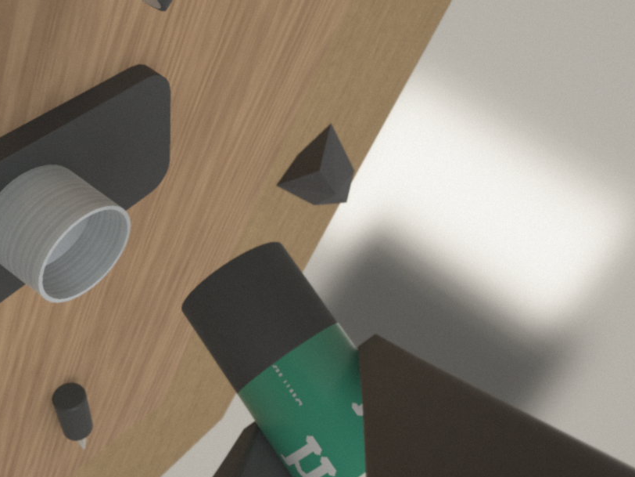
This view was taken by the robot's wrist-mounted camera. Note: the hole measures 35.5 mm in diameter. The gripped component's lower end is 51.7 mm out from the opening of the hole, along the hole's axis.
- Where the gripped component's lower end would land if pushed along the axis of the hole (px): (93, 177)
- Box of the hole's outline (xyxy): [42, 209, 127, 299]
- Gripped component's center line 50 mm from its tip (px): (336, 428)
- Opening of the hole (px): (87, 254)

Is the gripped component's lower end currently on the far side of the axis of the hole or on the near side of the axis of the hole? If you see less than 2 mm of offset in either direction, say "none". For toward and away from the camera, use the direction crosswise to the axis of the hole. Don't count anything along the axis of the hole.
Near side

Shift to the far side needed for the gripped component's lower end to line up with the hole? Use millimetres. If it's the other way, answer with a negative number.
25.5

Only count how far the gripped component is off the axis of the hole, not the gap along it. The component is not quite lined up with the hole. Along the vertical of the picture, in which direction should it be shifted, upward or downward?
Downward

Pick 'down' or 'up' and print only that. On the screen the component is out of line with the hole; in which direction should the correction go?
down
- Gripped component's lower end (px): (232, 276)
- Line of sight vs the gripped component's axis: 76°
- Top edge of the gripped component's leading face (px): (281, 243)
